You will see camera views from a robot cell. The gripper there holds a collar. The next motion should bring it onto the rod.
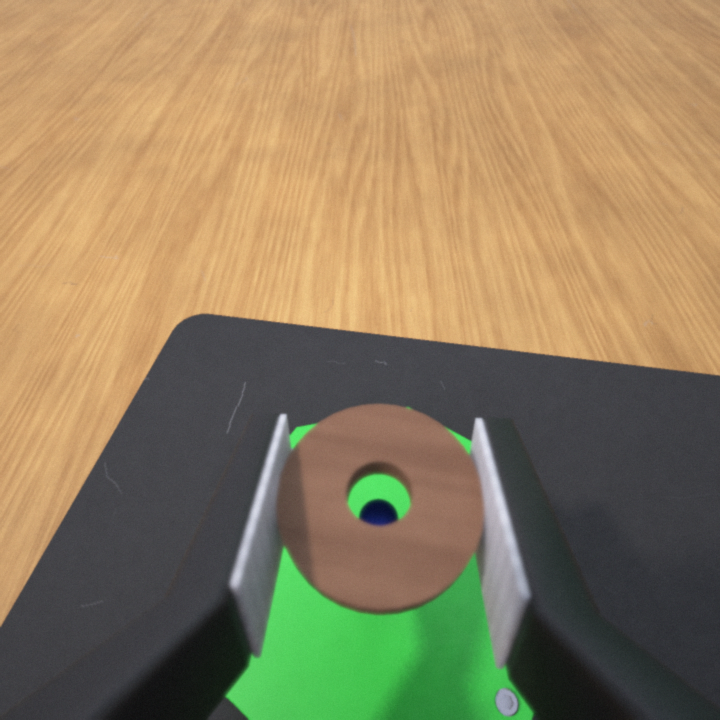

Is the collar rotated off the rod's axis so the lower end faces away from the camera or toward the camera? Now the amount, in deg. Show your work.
If it were straight, the collar would be seen about 20° from end-on
It's seen about 20° from end-on
Its upper end leans 20 - 20 = 0°
So: 0°
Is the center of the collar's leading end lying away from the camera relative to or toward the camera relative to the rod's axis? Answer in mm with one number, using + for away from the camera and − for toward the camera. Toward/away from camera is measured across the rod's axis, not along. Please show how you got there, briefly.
Lower end at (379, 504), rod at (378, 518)
Gap along the axis ≈ 10.6 mm
Pushed straight on, it lands at (378, 525)
Its miss has a component of 7.6 px toward the camera
Scale that way ≈ 5.87 px/mm
Offset = 7.6 / 5.87 = 1.3 mm
So: -1.3
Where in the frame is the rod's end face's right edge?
(398, 518)
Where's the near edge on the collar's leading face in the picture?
(377, 615)
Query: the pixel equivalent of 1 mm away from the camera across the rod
5.8
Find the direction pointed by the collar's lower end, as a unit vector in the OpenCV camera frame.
[0.03, 0.61, 0.79]
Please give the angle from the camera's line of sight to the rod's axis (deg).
18°
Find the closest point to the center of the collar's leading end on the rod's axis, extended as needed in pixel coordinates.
(378, 495)
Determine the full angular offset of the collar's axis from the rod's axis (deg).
0°
